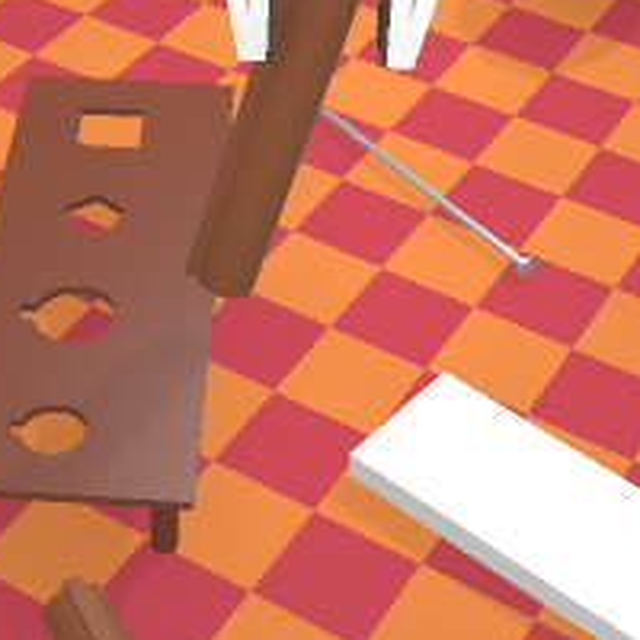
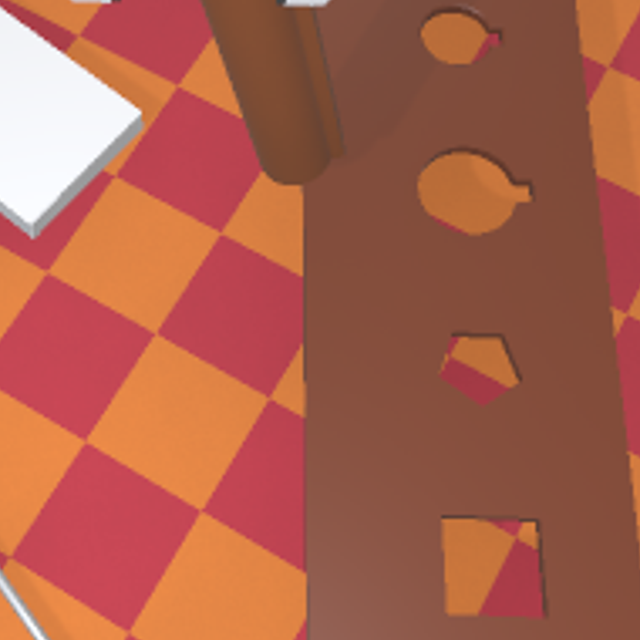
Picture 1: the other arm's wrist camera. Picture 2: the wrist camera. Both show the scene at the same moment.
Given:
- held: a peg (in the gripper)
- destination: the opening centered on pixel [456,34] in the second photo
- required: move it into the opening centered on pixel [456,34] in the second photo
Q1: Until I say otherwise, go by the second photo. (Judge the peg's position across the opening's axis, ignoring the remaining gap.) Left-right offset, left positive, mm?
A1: 19.4 mm
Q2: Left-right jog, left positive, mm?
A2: -19.4 mm
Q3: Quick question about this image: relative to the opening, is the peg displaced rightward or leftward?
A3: It's displaced leftward.
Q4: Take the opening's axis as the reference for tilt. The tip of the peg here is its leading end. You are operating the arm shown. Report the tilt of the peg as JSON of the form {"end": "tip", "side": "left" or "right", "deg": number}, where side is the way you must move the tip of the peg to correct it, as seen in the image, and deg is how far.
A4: {"end": "tip", "side": "left", "deg": 13}
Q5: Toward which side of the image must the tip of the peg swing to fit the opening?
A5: Left
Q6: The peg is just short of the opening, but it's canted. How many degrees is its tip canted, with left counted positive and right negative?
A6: -13°
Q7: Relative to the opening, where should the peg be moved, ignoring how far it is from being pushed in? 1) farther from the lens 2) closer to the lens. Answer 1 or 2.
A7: 1
